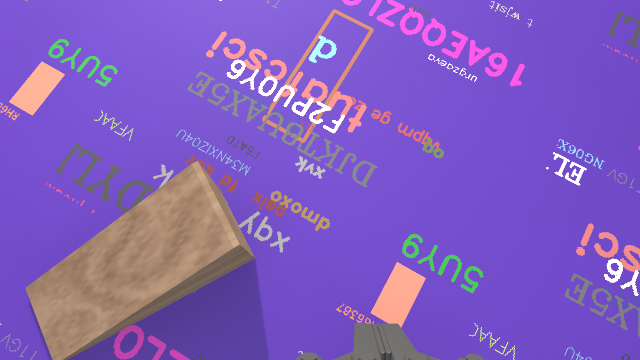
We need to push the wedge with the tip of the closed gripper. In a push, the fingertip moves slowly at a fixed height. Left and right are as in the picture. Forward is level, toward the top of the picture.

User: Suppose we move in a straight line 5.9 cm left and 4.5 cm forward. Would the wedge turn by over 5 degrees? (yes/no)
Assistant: yes

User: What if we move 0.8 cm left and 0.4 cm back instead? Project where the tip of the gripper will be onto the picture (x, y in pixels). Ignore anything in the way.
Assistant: (350, 357)
